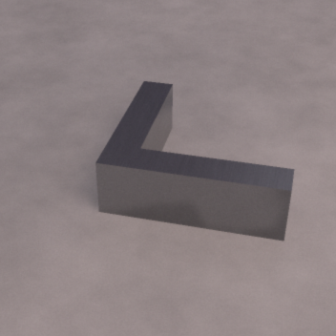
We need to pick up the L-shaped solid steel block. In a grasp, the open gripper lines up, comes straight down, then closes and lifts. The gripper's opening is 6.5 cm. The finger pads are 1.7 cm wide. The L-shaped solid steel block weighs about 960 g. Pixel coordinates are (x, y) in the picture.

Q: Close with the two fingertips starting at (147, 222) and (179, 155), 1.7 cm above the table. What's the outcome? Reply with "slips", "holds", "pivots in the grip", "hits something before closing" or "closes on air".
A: holds
